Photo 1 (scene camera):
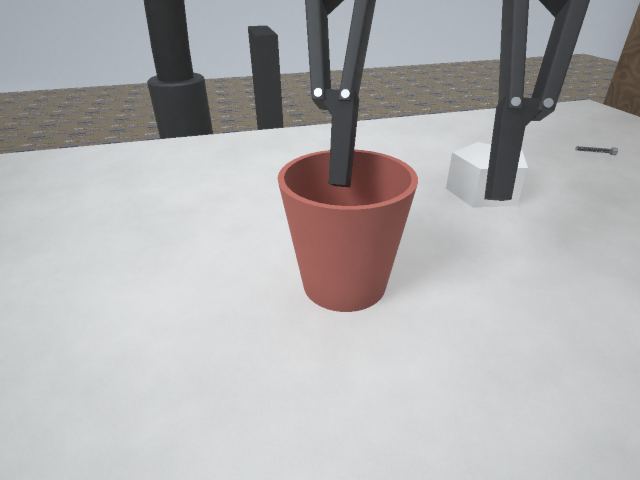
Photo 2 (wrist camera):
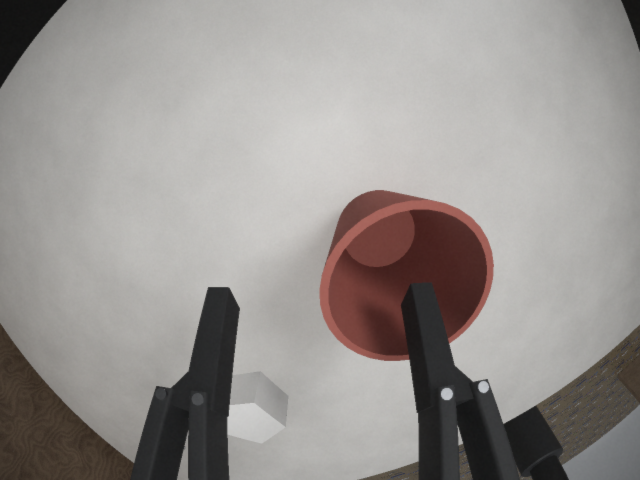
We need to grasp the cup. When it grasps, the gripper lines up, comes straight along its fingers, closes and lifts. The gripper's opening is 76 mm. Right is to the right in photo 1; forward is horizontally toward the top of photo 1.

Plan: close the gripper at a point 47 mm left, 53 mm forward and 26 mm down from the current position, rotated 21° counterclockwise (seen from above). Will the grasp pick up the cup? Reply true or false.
false
